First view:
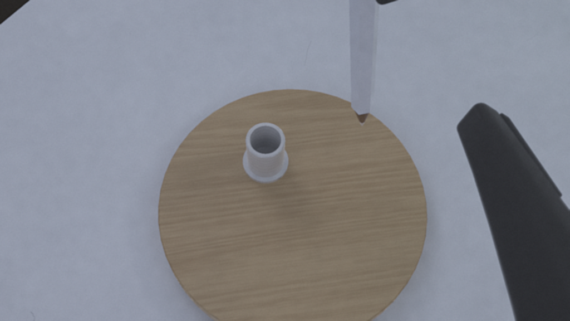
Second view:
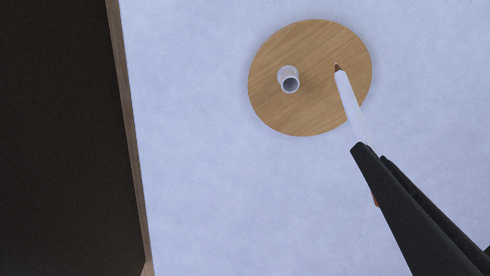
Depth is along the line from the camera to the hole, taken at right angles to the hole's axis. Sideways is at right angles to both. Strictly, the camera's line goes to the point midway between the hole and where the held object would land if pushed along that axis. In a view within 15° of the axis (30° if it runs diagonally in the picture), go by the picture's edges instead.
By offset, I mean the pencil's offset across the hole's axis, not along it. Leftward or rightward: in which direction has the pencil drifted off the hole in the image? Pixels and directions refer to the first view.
Rightward

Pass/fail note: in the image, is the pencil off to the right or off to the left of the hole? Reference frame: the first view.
Off to the right

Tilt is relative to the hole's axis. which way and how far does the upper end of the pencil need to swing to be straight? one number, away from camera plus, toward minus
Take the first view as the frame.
+6°

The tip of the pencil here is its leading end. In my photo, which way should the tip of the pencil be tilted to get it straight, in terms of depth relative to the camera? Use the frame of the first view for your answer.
Toward the camera

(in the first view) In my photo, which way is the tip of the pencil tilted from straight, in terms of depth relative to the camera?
Away from the camera

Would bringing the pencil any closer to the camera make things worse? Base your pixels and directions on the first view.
No

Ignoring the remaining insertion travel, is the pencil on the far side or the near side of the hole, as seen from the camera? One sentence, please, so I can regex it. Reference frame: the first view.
It is on the far side.

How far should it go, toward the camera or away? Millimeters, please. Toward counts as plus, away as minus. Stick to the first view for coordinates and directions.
+8 mm

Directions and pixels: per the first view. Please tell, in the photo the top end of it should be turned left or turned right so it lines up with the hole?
right
